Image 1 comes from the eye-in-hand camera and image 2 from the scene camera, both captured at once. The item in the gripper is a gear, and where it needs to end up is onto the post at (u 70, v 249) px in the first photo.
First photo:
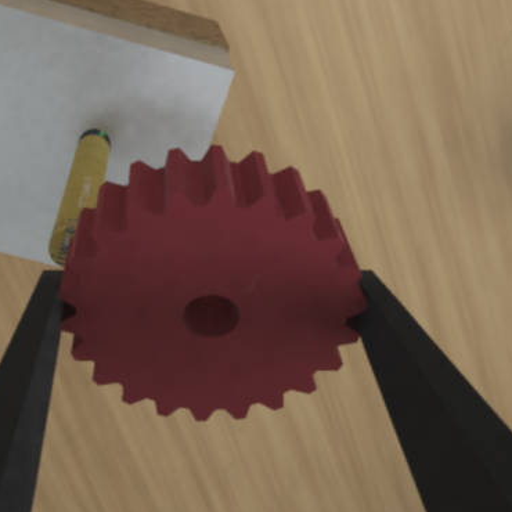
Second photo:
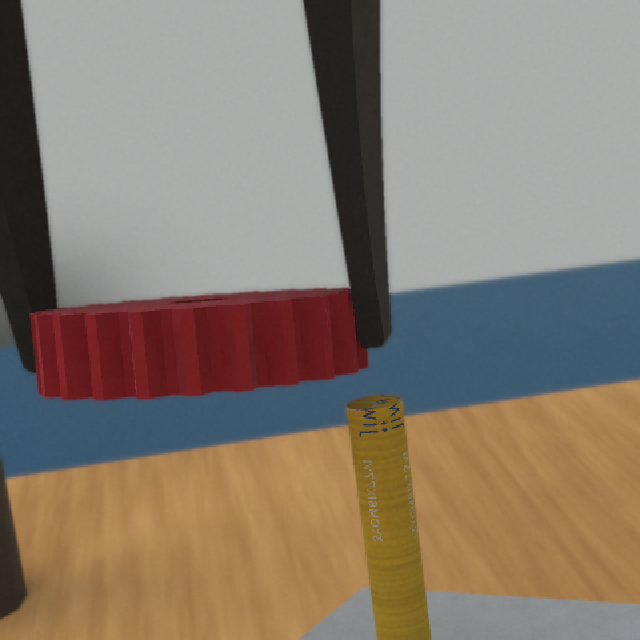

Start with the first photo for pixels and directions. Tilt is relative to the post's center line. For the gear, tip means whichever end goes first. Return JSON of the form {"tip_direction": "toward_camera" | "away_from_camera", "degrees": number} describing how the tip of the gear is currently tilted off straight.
{"tip_direction": "toward_camera", "degrees": 8}
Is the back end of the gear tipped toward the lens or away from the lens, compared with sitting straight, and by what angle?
Away from the lens, 8°
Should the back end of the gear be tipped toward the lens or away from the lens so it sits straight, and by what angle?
Toward the lens, 8°
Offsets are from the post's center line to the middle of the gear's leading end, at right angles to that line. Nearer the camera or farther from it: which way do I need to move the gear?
Farther from it.
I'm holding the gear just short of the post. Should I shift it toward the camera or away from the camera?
I should shift it away from the camera.
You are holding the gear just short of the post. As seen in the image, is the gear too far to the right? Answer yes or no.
Yes
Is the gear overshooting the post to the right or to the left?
right
